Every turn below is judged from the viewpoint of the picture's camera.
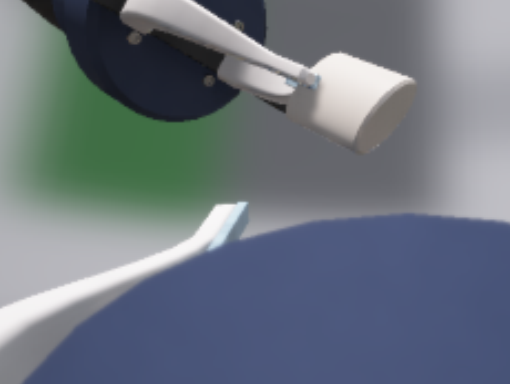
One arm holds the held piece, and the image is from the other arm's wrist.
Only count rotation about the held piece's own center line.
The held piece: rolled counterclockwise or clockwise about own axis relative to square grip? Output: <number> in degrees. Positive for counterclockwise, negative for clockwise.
-16
